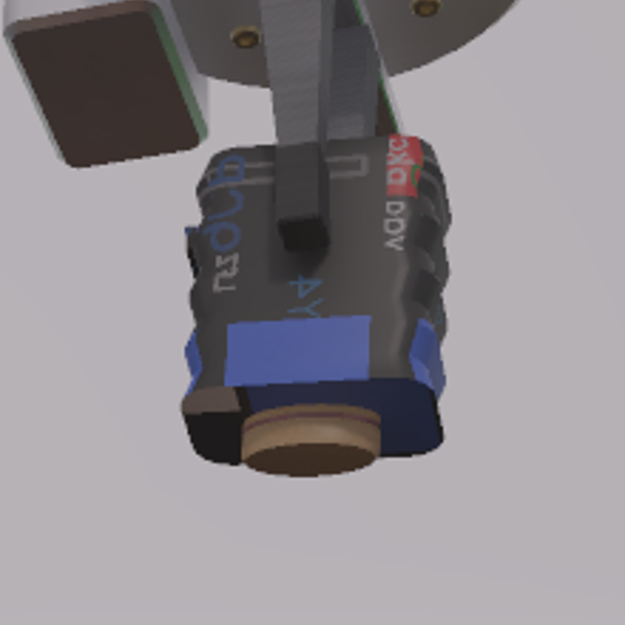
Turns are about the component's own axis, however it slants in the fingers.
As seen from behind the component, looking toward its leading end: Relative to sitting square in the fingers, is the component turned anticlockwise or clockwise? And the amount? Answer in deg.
4 degrees anticlockwise
